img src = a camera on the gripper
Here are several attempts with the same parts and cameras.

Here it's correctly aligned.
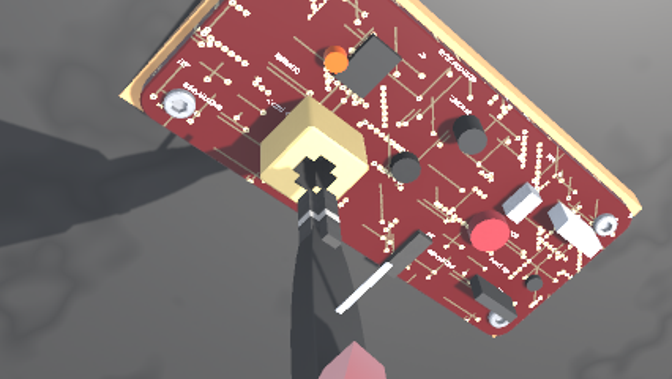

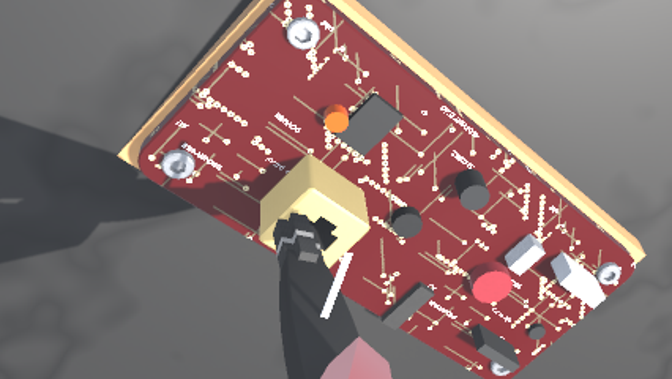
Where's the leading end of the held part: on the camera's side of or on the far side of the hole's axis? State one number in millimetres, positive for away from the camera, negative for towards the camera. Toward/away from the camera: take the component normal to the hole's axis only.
-3
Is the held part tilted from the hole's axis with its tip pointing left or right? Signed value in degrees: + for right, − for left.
-5.7
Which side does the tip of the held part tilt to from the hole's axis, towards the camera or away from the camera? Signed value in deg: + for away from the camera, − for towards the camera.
6.5
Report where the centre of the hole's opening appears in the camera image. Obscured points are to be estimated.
[315, 234]

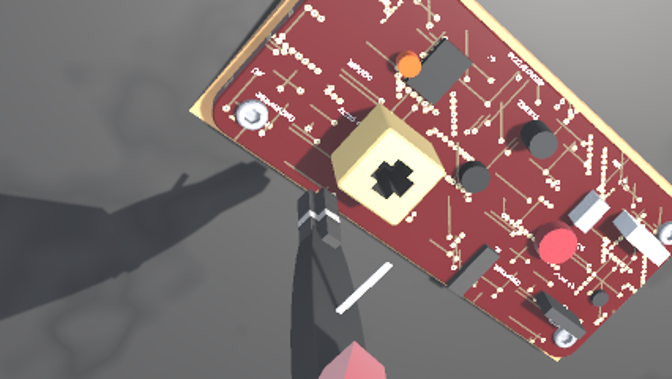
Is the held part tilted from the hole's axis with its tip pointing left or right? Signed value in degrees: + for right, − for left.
3.7
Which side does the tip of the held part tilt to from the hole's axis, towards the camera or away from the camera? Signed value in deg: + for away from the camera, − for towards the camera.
-5.3
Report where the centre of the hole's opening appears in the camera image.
[392, 179]

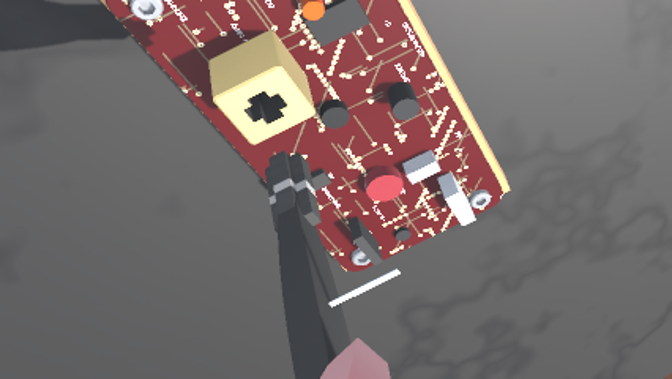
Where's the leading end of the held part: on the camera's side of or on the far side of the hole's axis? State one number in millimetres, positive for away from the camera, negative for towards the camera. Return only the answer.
-7
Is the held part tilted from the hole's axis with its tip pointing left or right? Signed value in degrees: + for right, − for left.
0.0
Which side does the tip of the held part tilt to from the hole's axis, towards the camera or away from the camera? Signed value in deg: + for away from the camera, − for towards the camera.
0.0
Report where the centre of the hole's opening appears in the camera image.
[265, 107]

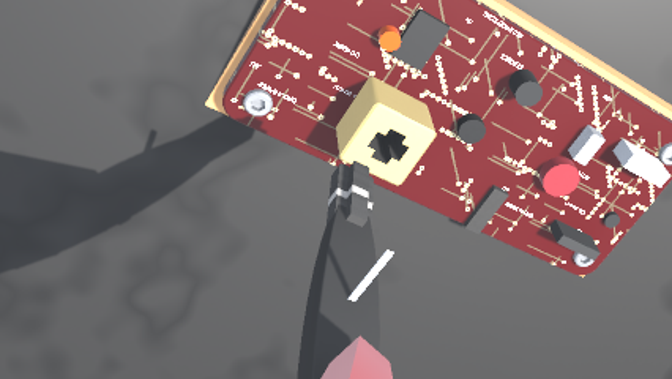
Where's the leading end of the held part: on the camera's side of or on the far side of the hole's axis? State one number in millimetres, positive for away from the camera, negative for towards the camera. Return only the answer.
-7
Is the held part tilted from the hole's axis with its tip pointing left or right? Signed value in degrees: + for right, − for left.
7.8
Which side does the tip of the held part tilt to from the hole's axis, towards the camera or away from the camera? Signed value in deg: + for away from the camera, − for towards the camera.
-5.0
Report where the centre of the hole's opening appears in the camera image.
[388, 146]

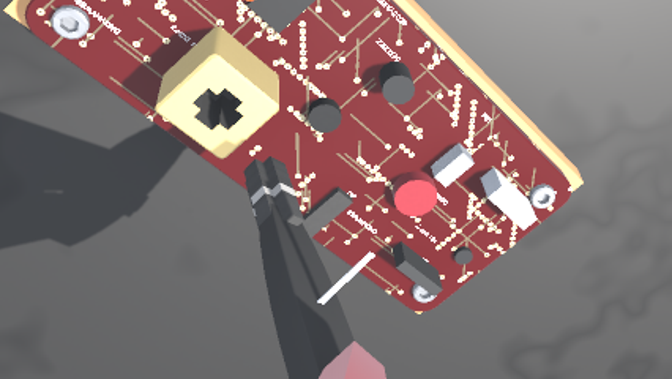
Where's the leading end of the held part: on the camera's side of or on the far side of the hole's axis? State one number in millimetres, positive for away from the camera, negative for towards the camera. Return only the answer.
6
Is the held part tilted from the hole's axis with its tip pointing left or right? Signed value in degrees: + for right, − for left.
-12.1
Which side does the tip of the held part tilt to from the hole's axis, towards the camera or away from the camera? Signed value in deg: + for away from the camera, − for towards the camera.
-8.9
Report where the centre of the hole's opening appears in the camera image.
[218, 109]

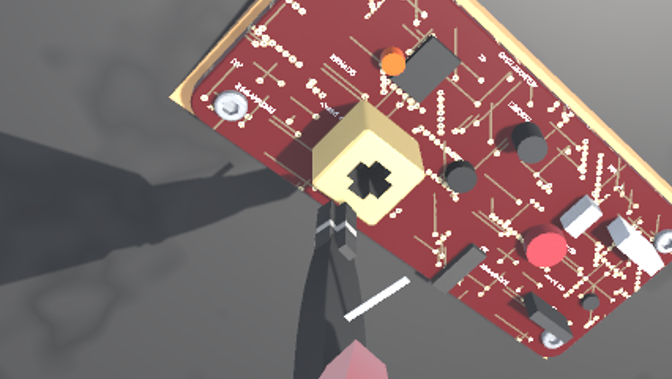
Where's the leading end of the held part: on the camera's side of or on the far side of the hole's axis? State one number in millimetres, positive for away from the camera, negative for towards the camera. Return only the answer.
6
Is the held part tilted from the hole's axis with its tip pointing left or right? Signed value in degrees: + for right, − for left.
2.1
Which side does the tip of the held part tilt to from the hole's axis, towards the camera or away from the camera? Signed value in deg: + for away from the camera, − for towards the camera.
1.8
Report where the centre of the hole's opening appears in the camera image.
[369, 180]

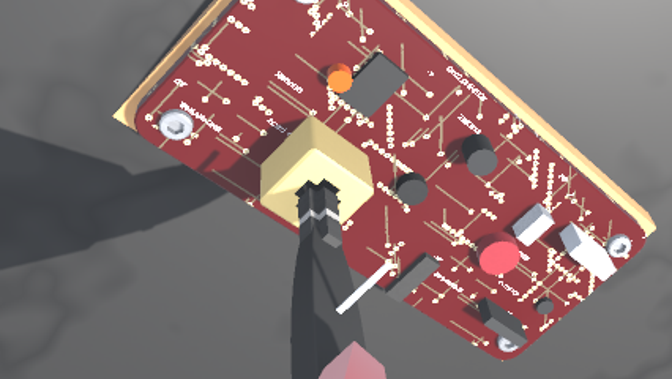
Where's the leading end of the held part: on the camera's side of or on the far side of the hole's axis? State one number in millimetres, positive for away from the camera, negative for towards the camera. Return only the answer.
0
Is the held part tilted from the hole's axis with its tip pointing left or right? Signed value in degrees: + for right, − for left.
0.1
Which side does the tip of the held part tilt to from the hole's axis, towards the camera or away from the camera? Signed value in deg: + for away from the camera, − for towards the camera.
-0.2
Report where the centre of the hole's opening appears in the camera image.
[318, 198]
